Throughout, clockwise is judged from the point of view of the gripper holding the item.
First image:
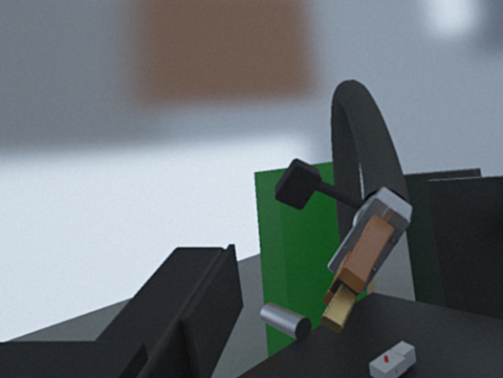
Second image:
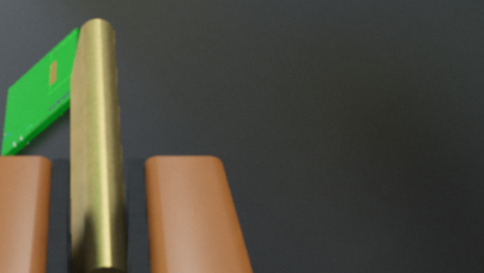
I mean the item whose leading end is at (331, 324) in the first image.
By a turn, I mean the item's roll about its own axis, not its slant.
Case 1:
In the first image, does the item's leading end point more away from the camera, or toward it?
Toward
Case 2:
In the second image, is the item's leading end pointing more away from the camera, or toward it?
Away
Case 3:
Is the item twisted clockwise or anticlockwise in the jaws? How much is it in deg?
10° clockwise
